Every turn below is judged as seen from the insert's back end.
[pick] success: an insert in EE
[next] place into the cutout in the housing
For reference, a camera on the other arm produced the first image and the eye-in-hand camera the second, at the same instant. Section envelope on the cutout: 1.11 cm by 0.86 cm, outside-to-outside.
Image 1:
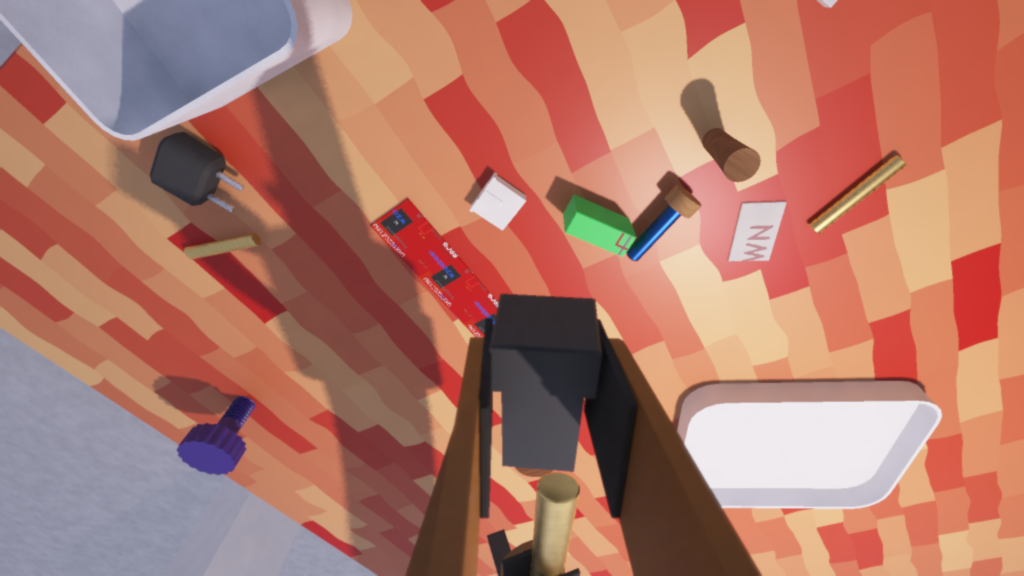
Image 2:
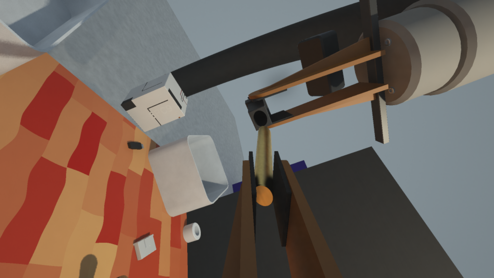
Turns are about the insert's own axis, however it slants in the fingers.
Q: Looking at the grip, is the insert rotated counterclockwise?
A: yes
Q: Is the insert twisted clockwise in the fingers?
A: no
